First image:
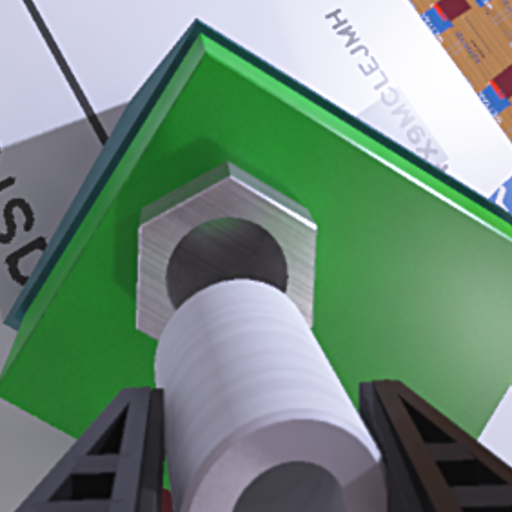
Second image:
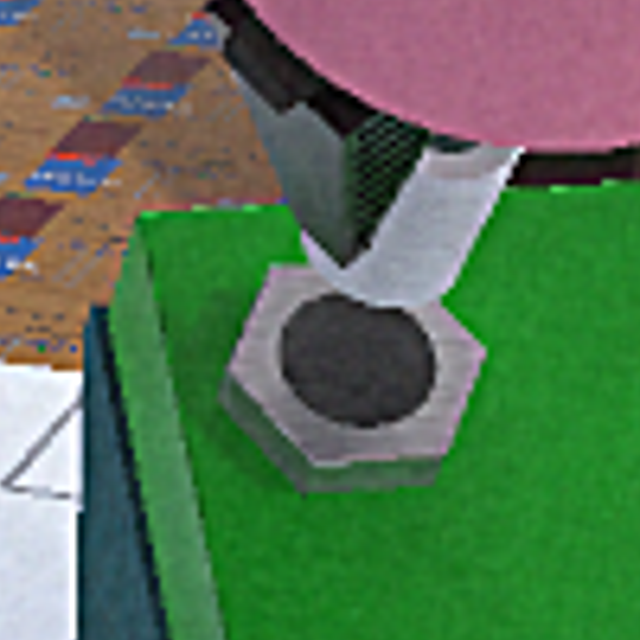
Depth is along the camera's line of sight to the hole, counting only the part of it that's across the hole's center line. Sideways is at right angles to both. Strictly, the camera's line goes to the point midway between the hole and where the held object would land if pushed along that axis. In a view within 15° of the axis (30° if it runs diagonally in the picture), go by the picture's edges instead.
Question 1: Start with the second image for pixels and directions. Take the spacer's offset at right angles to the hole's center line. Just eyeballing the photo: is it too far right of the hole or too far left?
It's too far left.
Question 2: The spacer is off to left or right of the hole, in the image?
Left
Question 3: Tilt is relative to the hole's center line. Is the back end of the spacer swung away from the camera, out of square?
Yes
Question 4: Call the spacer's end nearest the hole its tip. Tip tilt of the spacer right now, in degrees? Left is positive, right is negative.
+3.2°
